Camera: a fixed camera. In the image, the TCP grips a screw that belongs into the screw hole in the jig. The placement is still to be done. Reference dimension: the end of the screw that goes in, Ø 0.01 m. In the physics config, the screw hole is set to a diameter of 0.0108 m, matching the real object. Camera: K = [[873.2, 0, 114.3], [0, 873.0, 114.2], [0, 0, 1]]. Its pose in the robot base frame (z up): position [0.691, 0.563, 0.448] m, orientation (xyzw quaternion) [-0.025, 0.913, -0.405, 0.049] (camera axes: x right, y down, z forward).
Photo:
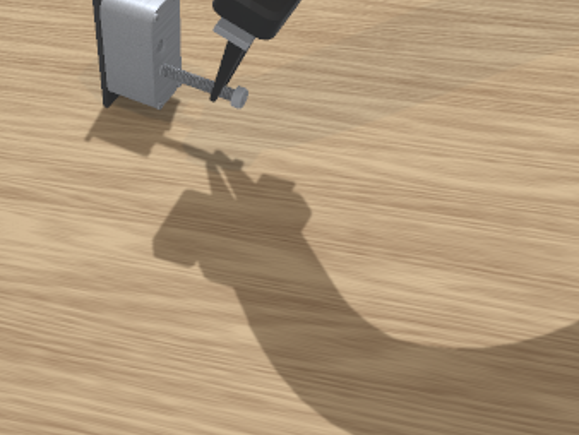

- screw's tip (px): (162,69)
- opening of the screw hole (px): (161,47)
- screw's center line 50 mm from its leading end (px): (223,91)
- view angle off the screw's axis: 67°
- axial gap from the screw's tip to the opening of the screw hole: 4.2 mm
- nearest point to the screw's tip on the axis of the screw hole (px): (166,49)
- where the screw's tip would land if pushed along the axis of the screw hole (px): (157,67)
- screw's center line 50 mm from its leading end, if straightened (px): (223,90)

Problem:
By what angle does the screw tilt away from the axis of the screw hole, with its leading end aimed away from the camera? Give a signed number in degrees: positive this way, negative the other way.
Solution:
-1

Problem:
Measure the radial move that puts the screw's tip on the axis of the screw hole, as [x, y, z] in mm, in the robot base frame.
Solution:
[-3.1, -6.0, 13.8]

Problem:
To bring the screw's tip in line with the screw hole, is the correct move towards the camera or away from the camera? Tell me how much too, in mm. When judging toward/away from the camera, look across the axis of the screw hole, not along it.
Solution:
Hard to tell from this view: probably between 11.0 mm towards and 2.0 mm away. I'd look again from closer, or from another side.

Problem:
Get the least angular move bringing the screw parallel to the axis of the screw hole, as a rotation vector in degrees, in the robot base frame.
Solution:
[1, 2, 0]

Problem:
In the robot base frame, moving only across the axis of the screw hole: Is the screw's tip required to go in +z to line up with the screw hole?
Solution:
yes

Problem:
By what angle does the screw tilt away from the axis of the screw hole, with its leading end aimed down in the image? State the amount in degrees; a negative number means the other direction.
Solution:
-1

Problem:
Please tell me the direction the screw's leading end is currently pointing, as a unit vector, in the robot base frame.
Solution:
[0.89, -0.46, 0.03]

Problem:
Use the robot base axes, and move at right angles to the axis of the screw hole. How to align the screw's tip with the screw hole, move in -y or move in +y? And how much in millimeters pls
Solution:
-y, 6.0 mm
